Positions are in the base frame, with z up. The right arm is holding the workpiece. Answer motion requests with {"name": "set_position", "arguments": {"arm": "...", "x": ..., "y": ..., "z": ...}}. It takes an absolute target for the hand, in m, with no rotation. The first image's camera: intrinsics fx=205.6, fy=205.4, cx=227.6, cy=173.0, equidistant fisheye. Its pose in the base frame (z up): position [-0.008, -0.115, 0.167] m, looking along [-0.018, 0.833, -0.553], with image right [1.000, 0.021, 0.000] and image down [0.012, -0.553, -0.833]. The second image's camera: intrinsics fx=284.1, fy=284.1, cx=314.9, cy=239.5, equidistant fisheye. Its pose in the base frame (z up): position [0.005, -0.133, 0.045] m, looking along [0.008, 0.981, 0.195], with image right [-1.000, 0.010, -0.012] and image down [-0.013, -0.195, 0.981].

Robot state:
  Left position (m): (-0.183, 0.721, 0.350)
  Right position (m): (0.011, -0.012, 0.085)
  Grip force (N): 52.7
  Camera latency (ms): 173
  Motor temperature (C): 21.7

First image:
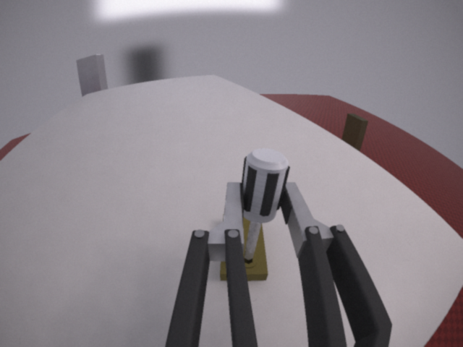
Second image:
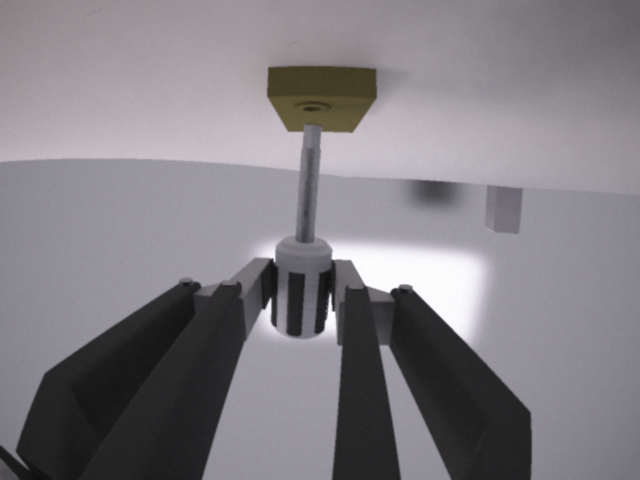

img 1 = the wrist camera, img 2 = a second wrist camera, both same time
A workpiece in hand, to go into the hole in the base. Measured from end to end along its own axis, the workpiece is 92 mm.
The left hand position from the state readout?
(-0.183, 0.721, 0.350)
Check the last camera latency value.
173 ms
